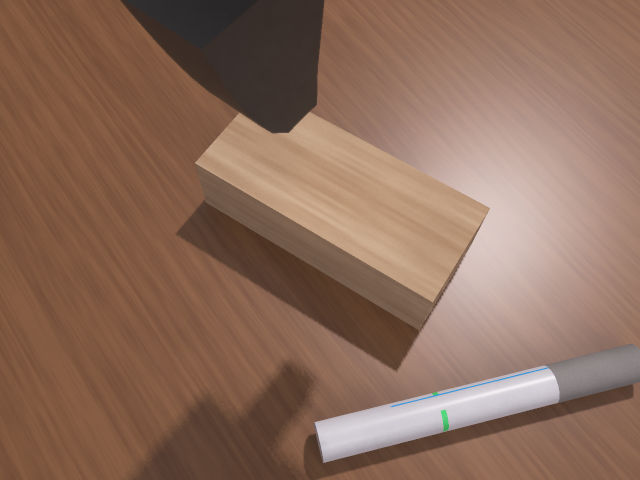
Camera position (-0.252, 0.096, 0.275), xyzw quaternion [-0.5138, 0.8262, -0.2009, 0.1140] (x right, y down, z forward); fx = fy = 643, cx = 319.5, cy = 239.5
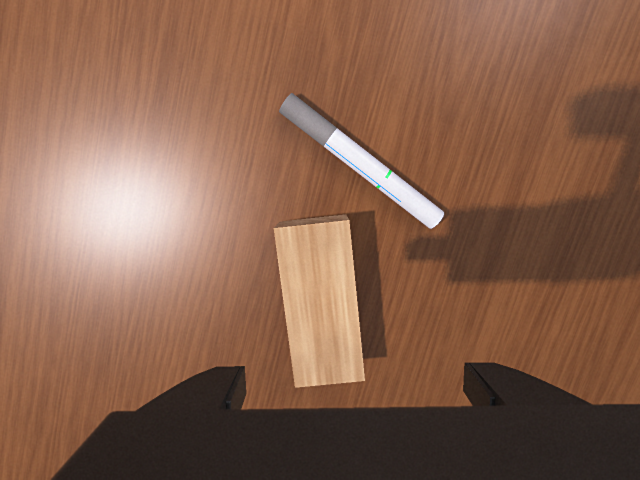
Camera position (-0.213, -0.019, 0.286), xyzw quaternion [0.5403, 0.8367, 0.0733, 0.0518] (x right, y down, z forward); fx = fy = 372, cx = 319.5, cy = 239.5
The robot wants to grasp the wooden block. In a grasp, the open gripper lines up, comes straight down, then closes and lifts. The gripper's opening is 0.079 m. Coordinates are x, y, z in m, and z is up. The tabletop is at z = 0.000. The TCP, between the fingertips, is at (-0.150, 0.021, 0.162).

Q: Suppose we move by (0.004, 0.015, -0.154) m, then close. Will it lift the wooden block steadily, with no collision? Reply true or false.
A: false

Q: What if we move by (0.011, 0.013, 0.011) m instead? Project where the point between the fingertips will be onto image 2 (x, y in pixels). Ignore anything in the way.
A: (376, 438)

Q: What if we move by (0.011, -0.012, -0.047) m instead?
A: (314, 334)

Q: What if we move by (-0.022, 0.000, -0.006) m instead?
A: (377, 320)

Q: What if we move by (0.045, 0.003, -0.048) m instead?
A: (313, 402)
